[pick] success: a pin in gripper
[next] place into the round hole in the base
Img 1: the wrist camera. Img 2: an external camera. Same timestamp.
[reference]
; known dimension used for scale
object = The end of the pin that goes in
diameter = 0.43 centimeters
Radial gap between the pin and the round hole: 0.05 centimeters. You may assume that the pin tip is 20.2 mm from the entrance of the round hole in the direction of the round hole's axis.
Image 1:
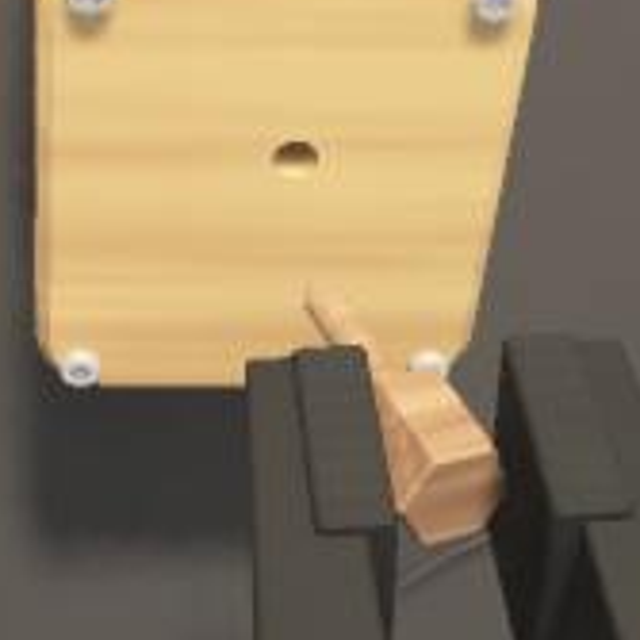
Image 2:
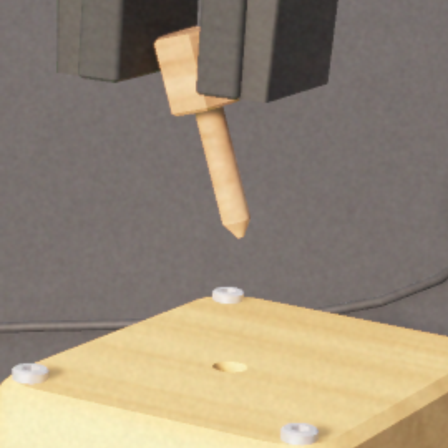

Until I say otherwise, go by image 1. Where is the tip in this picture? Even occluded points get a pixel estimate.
(312, 283)
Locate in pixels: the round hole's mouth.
(295, 159)
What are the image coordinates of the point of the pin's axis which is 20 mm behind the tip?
(398, 410)
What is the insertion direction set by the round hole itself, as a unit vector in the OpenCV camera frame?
[-0.03, -0.53, 0.85]
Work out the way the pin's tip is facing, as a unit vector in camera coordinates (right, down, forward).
[-0.33, -0.43, 0.84]
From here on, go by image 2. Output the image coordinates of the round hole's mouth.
(229, 366)
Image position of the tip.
(240, 236)
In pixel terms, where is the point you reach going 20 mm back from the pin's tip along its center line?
(208, 107)
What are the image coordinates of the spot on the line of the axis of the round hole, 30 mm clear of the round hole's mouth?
(243, 172)
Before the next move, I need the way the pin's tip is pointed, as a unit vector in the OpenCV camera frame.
[0.22, 0.97, 0.13]
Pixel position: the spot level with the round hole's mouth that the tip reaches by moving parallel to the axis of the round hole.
(231, 367)
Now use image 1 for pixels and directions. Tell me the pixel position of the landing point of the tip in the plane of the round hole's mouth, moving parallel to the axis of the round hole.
(293, 158)
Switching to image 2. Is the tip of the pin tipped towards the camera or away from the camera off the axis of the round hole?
Towards
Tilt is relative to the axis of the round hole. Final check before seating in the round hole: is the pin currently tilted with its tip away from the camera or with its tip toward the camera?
It is tilted with its tip 3.2° toward the camera.
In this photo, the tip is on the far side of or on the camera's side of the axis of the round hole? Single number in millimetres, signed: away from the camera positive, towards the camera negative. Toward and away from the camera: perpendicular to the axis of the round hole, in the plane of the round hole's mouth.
-0.2
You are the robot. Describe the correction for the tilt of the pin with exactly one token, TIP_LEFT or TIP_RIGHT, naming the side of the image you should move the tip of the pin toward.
TIP_LEFT
